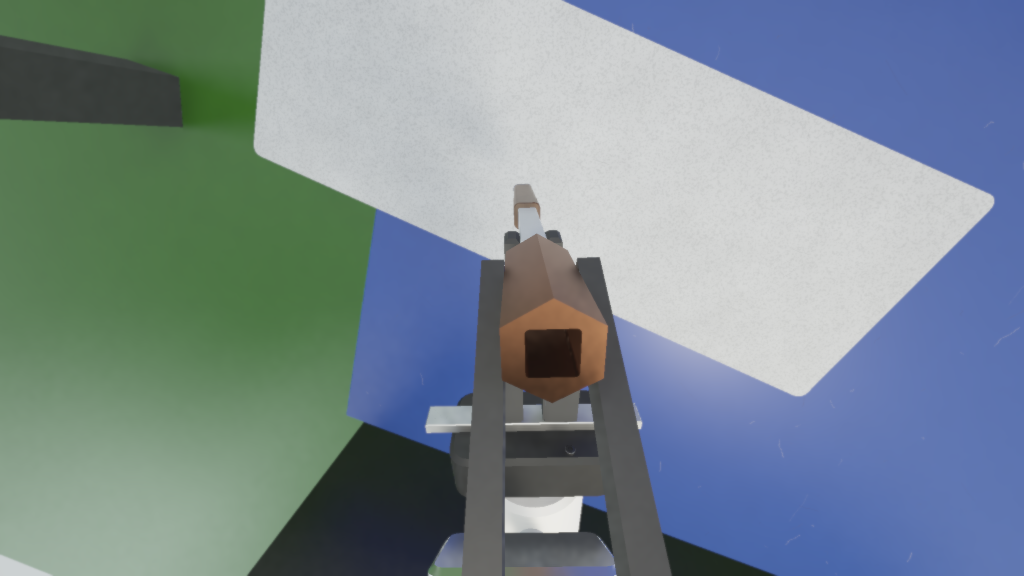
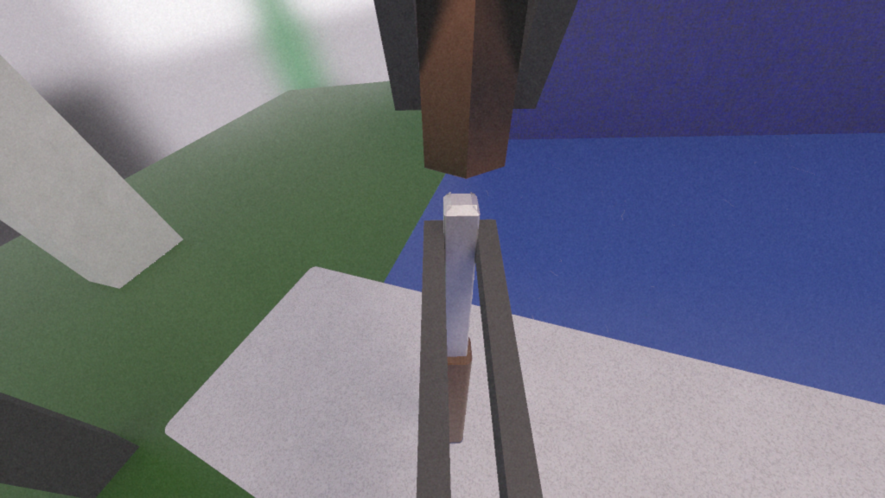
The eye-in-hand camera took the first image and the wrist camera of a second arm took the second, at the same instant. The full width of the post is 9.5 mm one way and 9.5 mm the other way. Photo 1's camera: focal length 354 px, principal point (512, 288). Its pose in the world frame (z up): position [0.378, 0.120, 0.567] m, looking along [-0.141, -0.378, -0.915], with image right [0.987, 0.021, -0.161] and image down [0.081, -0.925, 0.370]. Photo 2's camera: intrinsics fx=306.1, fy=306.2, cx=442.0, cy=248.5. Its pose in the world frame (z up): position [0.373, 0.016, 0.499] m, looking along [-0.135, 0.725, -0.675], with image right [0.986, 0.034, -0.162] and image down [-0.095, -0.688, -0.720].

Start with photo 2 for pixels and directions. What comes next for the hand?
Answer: It's lined up and straight, so push it straight on.
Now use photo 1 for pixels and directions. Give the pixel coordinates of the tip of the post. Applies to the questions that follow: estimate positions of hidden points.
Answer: (534, 256)
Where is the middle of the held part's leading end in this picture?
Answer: (536, 267)
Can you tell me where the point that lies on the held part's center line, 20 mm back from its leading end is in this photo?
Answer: (541, 292)
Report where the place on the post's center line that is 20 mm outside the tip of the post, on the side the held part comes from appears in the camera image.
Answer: (538, 276)
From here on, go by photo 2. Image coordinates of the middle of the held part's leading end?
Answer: (463, 157)
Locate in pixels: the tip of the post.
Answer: (461, 199)
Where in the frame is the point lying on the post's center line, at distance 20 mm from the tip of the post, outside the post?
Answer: (464, 124)
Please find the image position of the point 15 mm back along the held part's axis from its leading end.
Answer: (465, 90)
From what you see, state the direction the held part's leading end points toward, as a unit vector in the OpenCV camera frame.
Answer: [0.01, 0.74, 0.68]
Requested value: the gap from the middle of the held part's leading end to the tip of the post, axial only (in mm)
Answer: 12 mm
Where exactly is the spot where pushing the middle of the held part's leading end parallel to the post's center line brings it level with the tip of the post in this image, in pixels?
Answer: (461, 199)
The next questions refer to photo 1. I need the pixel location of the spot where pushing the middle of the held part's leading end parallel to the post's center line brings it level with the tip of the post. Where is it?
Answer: (534, 256)
